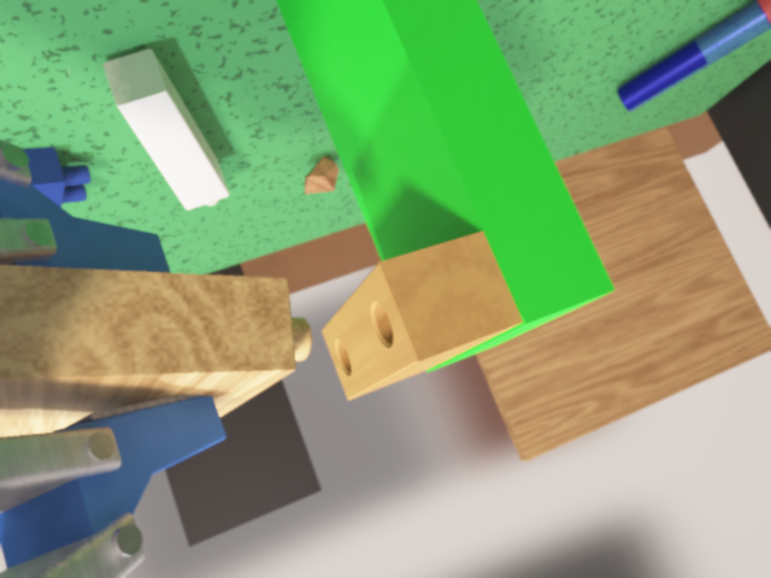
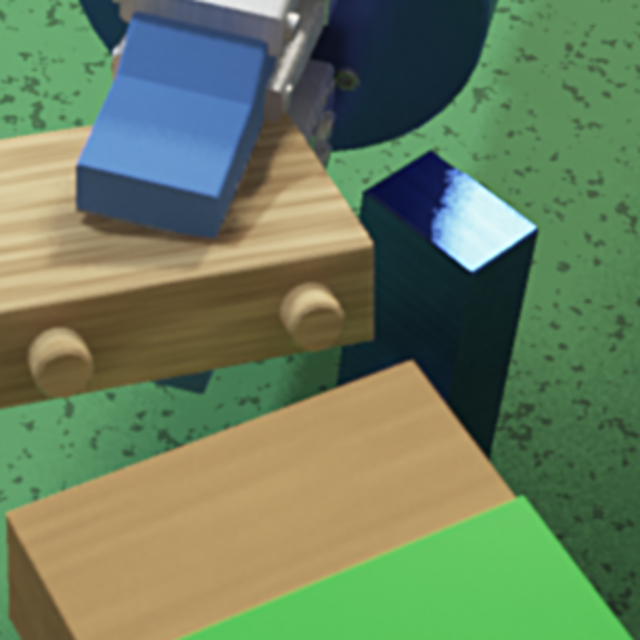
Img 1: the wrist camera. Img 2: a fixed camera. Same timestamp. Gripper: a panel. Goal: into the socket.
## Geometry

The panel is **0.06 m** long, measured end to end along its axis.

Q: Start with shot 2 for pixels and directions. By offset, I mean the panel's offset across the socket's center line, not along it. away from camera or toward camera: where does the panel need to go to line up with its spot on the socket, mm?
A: toward camera, 5 mm
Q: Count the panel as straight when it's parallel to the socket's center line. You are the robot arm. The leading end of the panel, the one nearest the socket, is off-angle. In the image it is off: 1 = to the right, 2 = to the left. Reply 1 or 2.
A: 2
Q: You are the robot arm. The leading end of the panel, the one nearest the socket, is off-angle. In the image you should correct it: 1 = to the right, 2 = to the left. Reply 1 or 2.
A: 1
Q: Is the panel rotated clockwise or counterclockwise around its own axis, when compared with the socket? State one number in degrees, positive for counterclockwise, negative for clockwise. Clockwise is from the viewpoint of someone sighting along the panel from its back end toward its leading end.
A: 1
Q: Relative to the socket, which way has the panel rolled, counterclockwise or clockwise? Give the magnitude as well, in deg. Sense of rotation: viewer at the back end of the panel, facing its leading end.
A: counterclockwise, 1°
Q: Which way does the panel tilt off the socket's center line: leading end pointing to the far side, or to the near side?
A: near side
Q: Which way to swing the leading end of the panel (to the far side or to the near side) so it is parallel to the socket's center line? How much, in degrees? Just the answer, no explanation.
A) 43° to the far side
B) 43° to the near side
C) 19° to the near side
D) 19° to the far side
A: D
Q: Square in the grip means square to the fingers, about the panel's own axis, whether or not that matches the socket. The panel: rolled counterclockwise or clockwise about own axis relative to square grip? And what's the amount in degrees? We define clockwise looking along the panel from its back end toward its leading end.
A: clockwise, 1°
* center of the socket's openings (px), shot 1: (360, 343)
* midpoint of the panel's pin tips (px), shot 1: (273, 361)
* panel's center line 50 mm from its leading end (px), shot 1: (26, 366)
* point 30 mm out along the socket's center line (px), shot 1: (250, 381)
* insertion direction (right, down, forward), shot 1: [0.88, -0.28, 0.38]
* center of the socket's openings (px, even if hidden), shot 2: (212, 485)
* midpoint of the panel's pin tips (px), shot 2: (194, 351)
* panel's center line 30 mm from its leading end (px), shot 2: (147, 253)
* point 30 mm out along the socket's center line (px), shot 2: (120, 342)
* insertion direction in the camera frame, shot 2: [0.50, 0.64, -0.59]
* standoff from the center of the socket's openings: 25 mm
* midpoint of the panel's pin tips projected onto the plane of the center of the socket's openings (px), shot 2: (272, 468)
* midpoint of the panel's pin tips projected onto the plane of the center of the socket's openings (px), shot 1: (367, 328)
